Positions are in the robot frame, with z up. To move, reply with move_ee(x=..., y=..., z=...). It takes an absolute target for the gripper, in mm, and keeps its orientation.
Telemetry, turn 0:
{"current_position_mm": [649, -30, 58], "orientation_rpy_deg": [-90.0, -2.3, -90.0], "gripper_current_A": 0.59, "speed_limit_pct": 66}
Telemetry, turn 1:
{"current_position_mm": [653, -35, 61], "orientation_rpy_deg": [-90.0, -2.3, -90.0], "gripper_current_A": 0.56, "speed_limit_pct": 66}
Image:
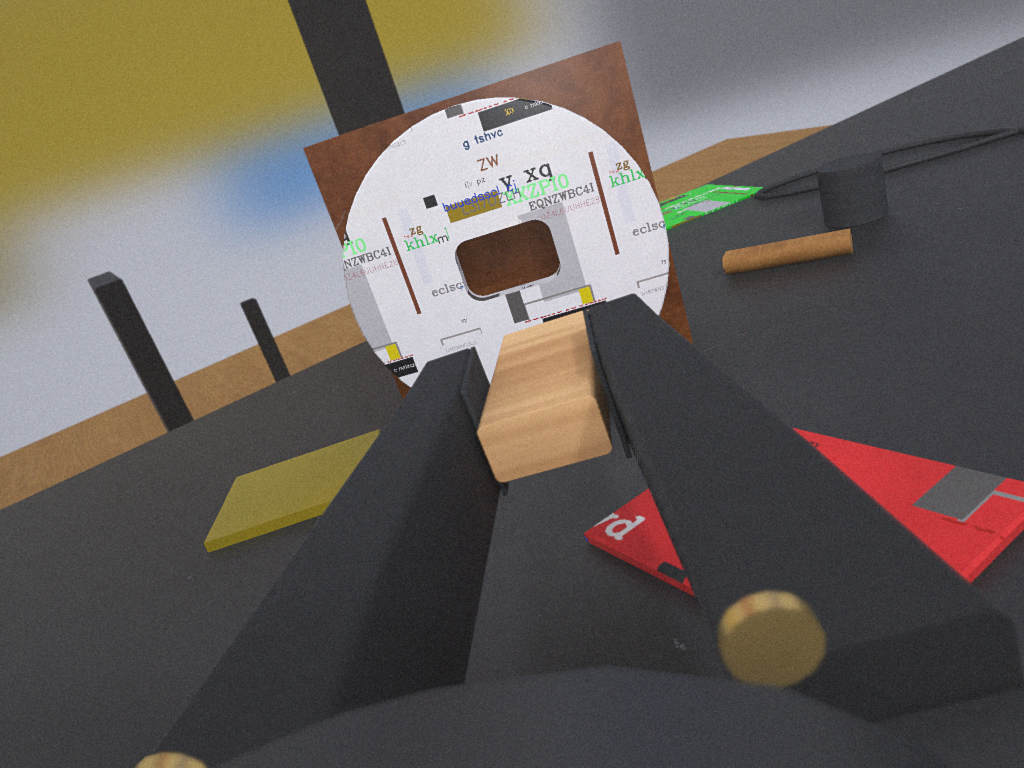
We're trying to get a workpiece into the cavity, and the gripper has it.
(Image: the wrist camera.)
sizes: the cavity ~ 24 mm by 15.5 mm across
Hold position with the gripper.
move_ee(x=653, y=-35, z=61)
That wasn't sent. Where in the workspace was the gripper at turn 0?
[649, -30, 58]
